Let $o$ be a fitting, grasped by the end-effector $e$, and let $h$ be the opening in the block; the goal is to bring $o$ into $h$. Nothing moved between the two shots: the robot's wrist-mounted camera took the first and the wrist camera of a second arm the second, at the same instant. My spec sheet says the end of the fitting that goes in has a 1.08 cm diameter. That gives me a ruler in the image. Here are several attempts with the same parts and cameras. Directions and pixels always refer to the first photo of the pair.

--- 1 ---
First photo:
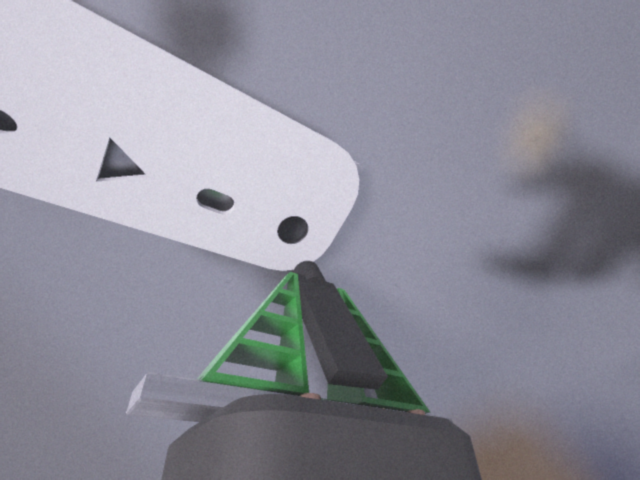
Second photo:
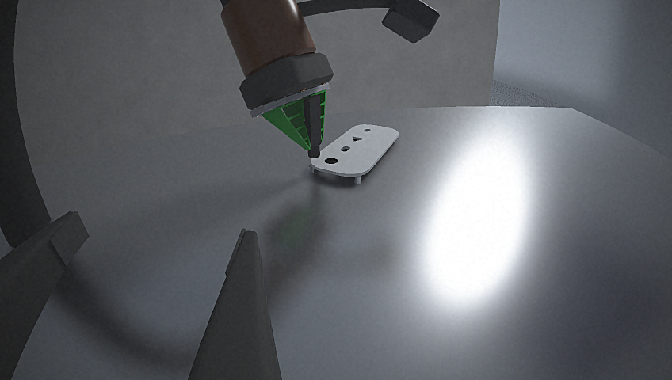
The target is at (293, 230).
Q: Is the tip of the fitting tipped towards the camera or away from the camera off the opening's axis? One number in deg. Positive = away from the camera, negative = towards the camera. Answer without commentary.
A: -1
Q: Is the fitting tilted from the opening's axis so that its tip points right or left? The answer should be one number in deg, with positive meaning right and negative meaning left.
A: -2
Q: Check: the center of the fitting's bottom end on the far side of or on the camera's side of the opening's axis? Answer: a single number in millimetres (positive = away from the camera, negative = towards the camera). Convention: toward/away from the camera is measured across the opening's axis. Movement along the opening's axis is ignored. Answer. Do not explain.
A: +15.9

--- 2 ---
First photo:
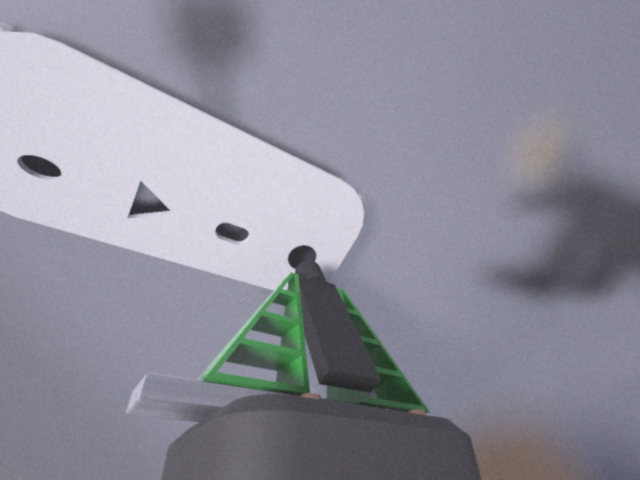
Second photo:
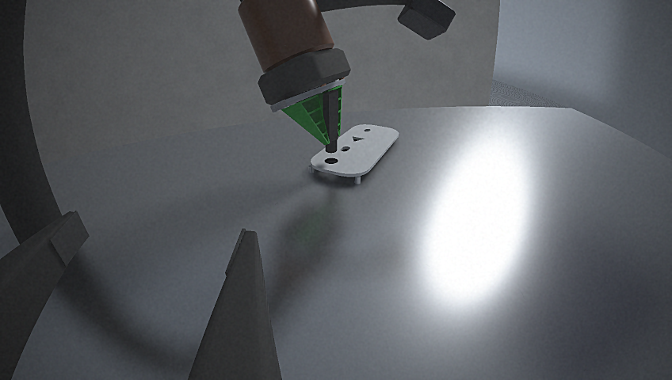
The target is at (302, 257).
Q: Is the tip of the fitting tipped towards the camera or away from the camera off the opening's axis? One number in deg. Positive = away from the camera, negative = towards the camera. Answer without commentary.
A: 0
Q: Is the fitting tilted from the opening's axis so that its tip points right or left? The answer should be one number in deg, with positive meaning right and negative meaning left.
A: 0
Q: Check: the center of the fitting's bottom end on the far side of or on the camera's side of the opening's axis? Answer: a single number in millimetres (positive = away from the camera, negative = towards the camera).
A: 0.0
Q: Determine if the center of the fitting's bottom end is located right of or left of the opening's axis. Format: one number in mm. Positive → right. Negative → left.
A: 0.0

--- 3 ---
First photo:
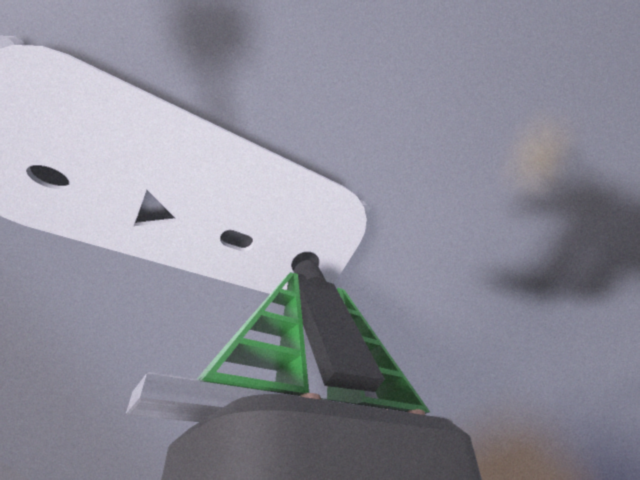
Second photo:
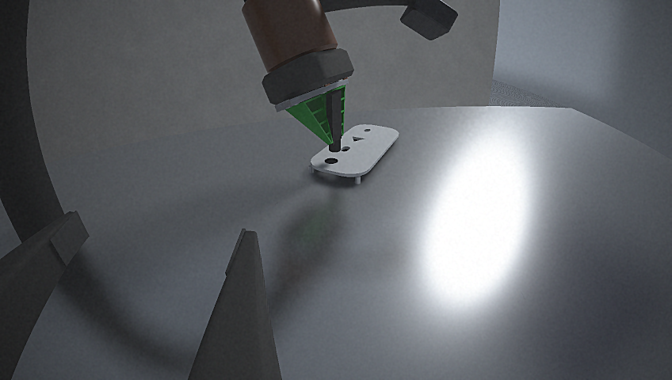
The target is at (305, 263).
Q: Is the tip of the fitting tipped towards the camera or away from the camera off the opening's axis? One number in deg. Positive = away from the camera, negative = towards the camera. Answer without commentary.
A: -2
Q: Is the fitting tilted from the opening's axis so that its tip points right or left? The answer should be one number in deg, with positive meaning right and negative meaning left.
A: -2
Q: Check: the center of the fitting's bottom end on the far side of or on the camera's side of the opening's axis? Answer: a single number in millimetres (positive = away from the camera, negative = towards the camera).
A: -3.9
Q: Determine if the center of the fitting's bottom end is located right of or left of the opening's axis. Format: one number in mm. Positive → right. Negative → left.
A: -0.8
